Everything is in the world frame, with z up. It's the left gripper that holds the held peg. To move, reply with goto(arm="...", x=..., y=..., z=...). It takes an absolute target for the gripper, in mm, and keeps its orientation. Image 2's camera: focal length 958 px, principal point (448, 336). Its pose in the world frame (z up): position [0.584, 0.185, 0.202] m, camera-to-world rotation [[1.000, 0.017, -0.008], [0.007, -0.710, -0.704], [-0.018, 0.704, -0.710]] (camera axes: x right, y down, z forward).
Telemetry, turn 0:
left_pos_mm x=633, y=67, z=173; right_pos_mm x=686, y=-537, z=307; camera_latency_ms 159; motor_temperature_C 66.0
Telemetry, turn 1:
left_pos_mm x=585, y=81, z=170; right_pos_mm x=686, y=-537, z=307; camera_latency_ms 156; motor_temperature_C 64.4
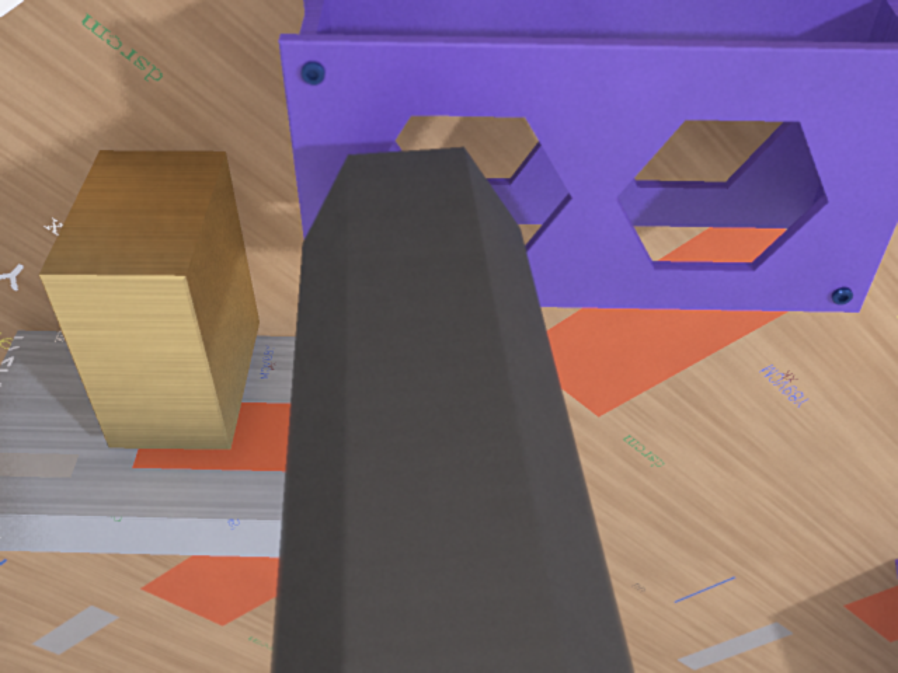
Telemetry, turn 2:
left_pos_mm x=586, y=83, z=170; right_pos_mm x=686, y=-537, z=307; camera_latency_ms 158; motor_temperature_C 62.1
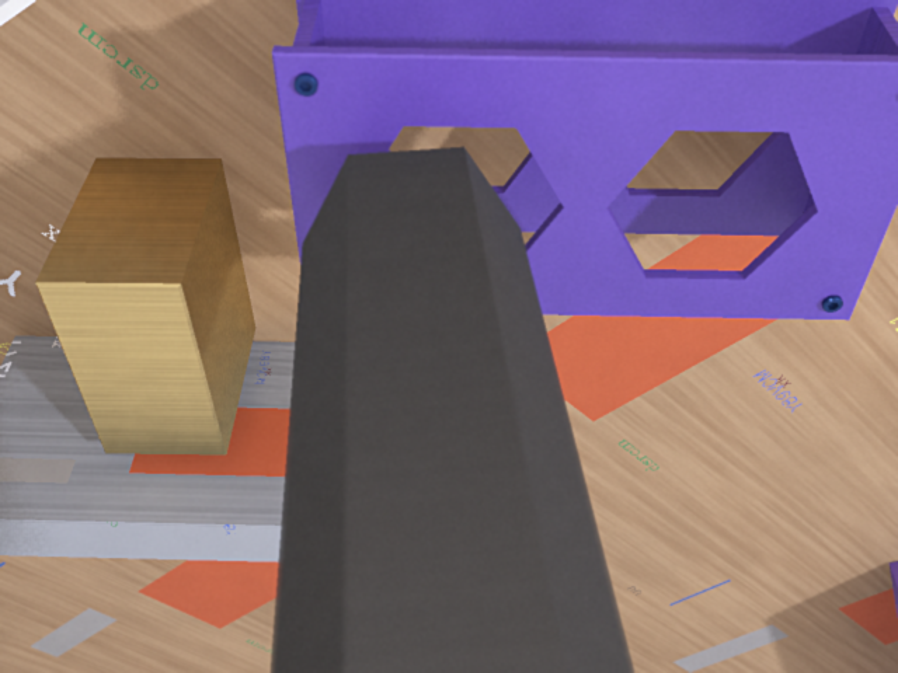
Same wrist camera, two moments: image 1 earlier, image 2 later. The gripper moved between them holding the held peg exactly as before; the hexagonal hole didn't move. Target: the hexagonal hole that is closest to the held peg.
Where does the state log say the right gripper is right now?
x=686, y=-537, z=307
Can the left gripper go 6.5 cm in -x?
goto(arm="left", x=521, y=83, z=170)
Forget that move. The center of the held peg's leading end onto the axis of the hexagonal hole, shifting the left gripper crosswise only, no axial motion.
goto(arm="left", x=595, y=82, z=170)
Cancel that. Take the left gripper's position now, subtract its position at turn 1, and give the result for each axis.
x=1, y=2, z=0
